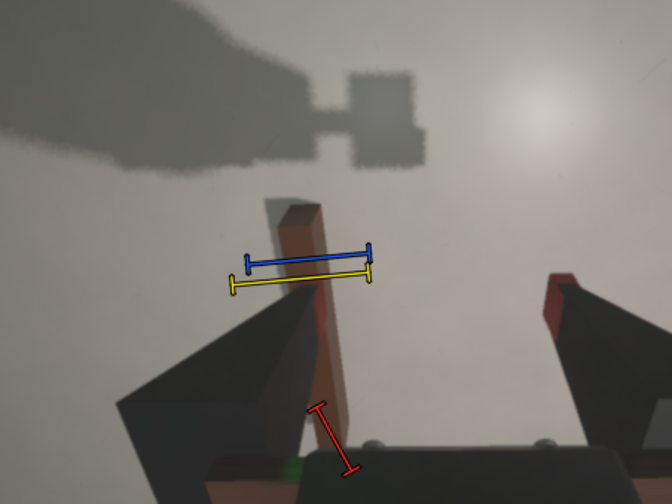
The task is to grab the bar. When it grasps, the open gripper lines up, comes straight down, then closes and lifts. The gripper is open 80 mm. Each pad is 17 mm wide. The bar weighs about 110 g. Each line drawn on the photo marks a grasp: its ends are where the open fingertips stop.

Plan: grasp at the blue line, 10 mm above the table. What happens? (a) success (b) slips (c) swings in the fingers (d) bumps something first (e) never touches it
a
